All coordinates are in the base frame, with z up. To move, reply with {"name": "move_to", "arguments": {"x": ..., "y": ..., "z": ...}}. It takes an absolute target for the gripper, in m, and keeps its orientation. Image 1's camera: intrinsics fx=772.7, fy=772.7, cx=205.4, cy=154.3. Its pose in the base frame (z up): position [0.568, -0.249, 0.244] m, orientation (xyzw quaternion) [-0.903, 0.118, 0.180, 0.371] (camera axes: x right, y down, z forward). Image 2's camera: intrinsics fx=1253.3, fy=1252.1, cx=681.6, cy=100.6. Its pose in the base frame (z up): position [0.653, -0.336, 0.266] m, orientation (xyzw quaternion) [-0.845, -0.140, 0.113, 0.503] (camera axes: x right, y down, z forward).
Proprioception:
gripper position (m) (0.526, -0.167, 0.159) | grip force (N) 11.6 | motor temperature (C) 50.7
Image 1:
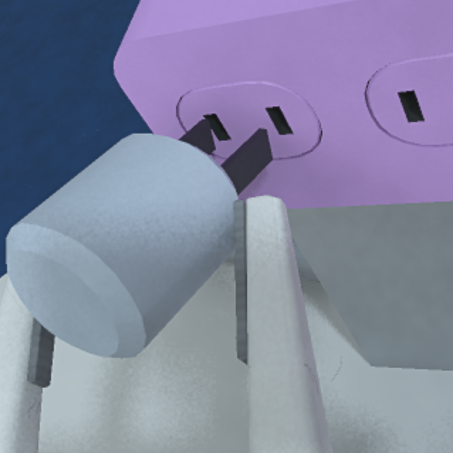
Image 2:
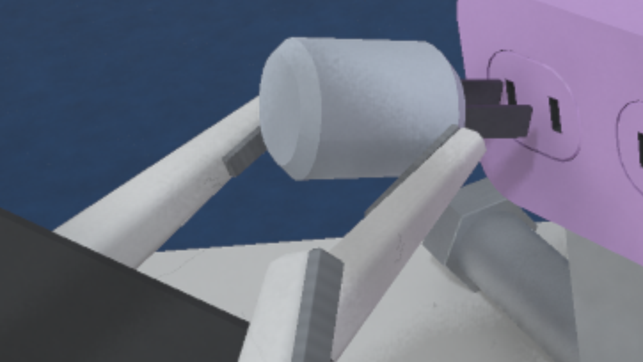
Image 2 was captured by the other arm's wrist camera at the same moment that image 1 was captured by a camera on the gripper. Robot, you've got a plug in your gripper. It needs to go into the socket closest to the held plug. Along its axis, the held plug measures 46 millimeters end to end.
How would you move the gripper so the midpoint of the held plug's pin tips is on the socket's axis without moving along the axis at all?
{"name": "move_to", "arguments": {"x": 0.526, "y": -0.167, "z": 0.158}}
